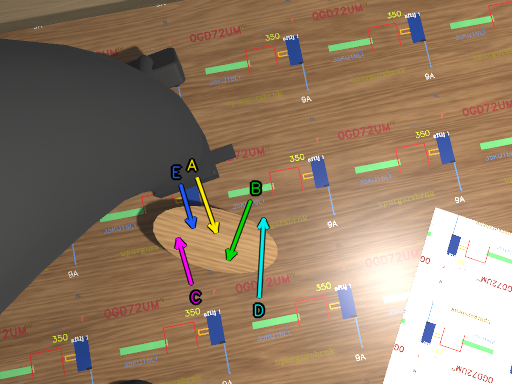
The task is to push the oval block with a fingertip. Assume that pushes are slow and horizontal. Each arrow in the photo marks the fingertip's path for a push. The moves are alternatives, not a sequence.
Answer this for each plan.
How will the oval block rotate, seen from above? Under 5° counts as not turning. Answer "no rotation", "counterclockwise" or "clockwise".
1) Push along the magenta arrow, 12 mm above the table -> clockwise
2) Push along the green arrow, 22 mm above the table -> clockwise
